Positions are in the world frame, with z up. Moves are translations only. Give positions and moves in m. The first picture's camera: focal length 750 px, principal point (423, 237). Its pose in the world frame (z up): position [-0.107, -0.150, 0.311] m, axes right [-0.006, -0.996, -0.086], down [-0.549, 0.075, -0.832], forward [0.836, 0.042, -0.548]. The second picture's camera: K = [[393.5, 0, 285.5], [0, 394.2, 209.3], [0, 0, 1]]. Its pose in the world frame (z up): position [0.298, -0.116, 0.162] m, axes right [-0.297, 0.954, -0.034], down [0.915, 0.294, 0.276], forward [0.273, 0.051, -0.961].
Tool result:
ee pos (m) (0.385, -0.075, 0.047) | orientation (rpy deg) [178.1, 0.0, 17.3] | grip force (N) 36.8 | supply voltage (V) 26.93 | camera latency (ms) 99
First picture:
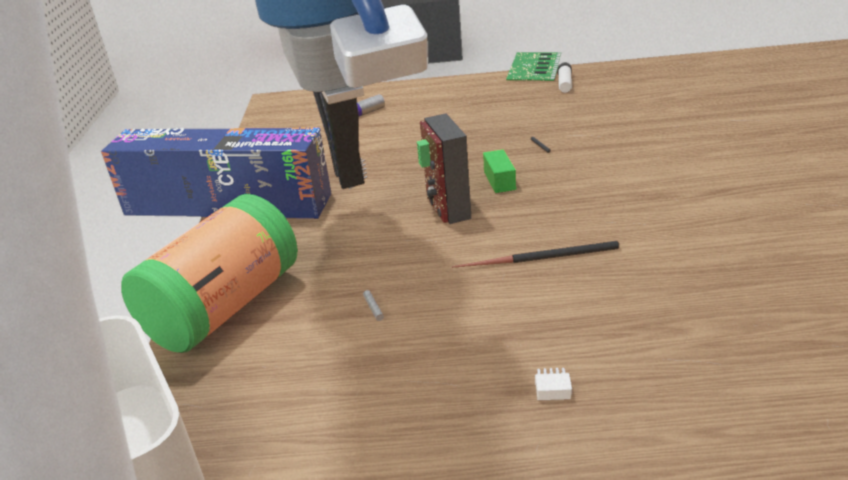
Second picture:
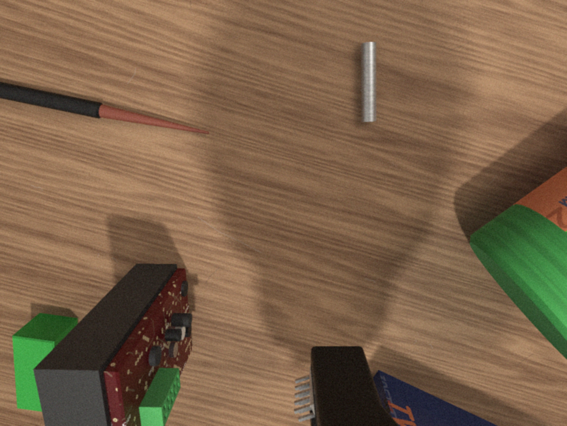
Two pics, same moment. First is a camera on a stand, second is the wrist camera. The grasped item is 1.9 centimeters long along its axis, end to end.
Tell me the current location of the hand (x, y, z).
(0.385, -0.075, 0.047)

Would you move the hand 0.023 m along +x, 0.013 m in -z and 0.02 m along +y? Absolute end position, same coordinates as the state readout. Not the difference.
(0.408, -0.055, 0.034)
